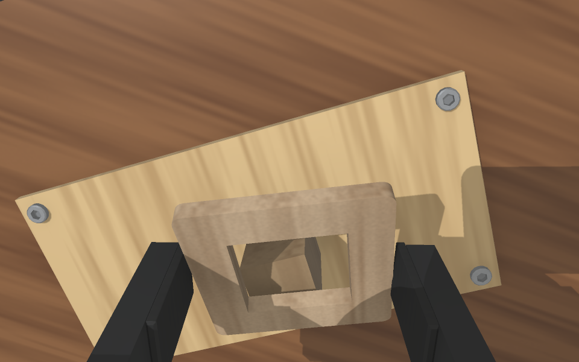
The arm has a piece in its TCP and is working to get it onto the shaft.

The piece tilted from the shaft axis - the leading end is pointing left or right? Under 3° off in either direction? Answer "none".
Left

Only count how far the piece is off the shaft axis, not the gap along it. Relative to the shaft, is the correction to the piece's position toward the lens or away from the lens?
Away from the lens

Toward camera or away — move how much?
13.3 mm away from the camera.

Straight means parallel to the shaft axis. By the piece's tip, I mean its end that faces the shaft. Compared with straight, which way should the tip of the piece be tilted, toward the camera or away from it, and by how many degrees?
Away from the camera, 20.7°

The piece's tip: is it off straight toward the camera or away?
Toward, by 20.7°.

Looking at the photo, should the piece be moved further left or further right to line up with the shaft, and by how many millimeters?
Further left, 2.0 mm

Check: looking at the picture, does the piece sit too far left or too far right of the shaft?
Too far right

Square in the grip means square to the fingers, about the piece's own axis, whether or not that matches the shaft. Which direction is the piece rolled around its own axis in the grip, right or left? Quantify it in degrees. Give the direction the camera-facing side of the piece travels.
Left, 6.9°

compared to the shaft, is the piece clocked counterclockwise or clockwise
clockwise

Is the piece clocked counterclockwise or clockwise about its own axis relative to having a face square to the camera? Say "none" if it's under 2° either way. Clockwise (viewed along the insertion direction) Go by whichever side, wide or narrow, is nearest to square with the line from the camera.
Counterclockwise

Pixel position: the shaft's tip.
[281, 290]

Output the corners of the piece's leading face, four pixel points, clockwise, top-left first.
[172, 203], [392, 179], [387, 305], [219, 320]

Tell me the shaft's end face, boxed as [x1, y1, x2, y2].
[239, 254, 322, 324]

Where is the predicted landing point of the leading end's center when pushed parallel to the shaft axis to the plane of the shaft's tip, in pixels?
[294, 242]

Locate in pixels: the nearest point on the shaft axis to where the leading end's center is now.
[279, 311]
